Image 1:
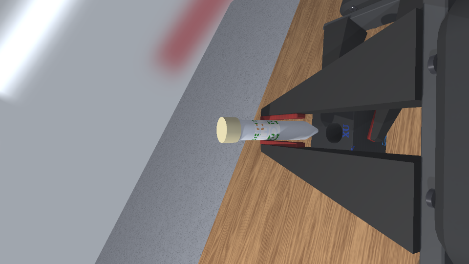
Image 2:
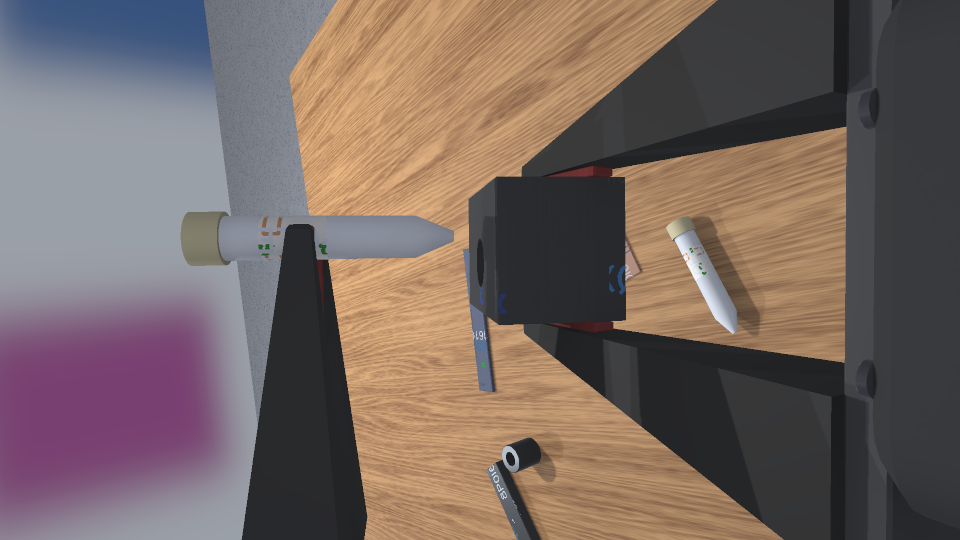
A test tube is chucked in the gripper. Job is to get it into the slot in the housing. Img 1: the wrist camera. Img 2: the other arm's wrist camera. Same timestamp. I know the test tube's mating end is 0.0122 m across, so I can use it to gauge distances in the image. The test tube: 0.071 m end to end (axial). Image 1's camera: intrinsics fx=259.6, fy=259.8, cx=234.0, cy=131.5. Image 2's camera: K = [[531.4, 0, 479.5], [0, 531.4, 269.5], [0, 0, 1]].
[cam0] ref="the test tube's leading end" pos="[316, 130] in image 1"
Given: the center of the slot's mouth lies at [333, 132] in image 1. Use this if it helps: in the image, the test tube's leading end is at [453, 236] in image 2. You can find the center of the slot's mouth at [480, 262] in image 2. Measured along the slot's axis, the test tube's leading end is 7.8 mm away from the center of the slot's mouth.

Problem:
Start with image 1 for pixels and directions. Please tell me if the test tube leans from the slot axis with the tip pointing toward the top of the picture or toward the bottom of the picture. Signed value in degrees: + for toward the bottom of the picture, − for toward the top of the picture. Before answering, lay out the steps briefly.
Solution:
Tip at [316, 130]
50 mm back along its center line: [253, 130]
If it were straight, that would be at [253, 130]
The difference has a component of 0.4 px toward the top of the picture
At about 1.66 px/mm, that's 0.4 / 1.66 = 0.2 mm
Its back end leans asin(0.2 / 50) = 0° that way
Final answer: 0
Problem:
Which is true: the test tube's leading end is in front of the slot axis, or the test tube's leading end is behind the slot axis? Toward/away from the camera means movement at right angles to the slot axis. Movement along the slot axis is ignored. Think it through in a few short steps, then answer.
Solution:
Image 1: tip at [316, 130], slot at [333, 132]
Image 2: tip at [453, 236], slot at [480, 262]
Let g be the gap along the axis, d the offset away from image 1's camera, and s the offset downward in image 1
s ≈ -1.5 mm
In image 1 it looks 11.0 mm out along the axis: 0.68 g + 0.73 d = 11.0
In image 2 it looks 7.5 mm out along the axis: 0.99 g + 0.01 d + 0.14 s = 7.5
Solving: g = 7.7 mm, d = 7.9 mm
Final answer: Behind
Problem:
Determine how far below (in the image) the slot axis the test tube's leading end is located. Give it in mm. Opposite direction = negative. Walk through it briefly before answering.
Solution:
Tip at [316, 130], slot at [333, 132]
Gap along the axis ≈ 7.8 mm
Pushed straight in, it lands at [325, 130]
Its miss has a component of 2.2 px toward the top of the picture
Scale that way ≈ 1.46 px/mm
Offset = 2.2 / 1.46 = 1.5 mm
Final answer: -1.5
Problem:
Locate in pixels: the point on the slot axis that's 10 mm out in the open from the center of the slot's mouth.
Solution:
[322, 132]
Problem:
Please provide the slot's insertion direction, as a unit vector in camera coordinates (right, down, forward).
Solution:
[0.90, 0.00, 0.44]
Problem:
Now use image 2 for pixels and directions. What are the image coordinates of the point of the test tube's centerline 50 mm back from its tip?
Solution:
[273, 238]
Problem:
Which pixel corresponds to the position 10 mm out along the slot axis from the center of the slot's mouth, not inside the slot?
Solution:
[446, 263]
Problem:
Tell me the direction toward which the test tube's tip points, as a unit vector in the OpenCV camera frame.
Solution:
[0.99, -0.02, 0.15]
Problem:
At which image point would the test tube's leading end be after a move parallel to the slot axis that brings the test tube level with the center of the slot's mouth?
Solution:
[480, 235]
